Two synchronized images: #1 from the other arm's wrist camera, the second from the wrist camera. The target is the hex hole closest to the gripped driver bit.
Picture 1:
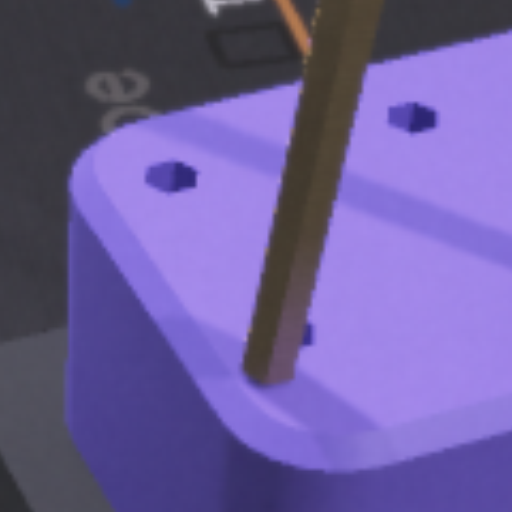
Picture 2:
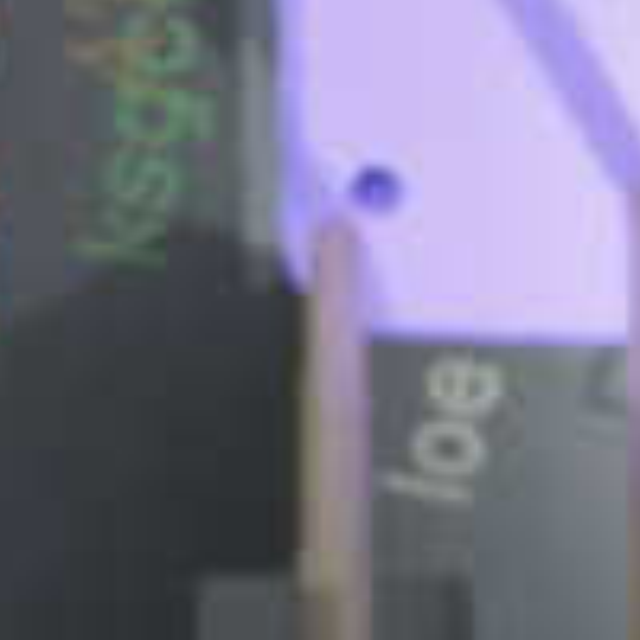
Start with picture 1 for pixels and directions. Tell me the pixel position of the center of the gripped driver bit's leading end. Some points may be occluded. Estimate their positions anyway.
(267, 368)

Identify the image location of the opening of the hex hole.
(285, 332)

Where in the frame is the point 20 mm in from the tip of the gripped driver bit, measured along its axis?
(314, 161)

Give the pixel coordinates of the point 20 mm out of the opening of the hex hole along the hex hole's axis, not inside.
(307, 125)

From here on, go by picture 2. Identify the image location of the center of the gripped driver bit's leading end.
(335, 232)

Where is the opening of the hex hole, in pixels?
(376, 191)

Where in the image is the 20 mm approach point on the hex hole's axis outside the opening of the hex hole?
(358, 311)

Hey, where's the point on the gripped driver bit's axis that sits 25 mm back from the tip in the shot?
(335, 397)

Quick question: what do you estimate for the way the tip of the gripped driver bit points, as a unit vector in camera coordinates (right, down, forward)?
[0.00, -0.68, 0.73]

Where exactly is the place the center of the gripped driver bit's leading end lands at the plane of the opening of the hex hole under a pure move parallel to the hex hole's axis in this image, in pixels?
(336, 230)

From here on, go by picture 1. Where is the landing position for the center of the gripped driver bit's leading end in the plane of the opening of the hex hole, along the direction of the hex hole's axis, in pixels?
(266, 371)

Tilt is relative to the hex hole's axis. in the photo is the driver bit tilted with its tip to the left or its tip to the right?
left

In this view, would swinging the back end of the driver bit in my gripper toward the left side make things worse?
No

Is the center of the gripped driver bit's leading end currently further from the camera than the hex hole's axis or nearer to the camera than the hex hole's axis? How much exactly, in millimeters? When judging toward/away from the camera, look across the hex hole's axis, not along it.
nearer, 5.2 mm

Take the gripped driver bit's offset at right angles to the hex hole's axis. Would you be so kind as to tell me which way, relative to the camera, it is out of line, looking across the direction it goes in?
Toward the camera

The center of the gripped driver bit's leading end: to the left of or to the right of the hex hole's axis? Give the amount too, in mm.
left, 1.2 mm

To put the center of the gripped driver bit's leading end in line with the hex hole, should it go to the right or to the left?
right

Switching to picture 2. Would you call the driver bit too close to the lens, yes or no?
No

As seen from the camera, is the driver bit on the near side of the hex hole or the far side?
far

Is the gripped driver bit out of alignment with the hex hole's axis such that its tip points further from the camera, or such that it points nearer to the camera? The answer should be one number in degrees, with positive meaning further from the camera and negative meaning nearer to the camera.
-1

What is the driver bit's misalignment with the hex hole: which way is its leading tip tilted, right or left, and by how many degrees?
Left, 5 degrees

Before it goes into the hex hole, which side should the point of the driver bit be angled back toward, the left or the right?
It should be angled back toward the right.
